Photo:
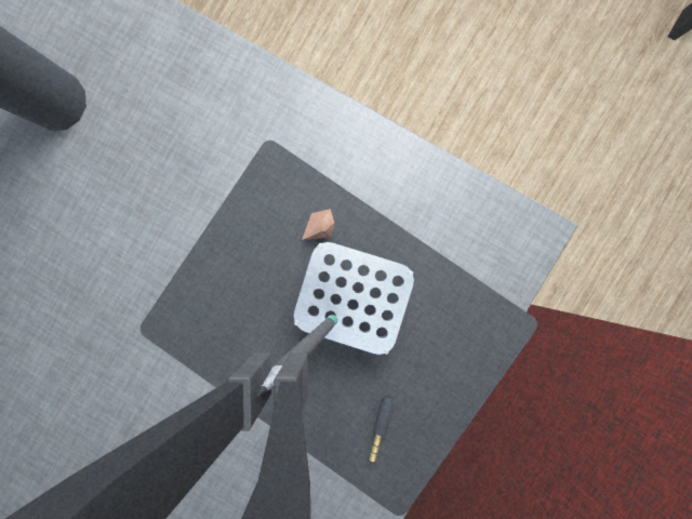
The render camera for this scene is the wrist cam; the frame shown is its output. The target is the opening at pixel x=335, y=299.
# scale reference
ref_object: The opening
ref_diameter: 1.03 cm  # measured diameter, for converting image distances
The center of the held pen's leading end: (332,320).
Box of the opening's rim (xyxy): [330, 293, 341, 305]
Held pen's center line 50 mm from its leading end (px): (318,334)
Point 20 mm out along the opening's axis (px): (334,302)
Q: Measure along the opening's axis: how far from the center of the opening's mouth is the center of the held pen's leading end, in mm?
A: Can't tell exactly from nearly end-on: about 0 to 27 mm. A look from the side would help.
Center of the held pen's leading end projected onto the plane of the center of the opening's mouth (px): (334,315)
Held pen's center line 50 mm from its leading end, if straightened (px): (329,334)
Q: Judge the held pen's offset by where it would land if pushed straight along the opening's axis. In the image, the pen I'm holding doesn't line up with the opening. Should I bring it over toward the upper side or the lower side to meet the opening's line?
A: upper
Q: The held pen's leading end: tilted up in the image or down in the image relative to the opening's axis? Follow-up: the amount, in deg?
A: 0°
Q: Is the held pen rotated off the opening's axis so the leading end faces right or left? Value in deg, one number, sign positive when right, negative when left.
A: 8
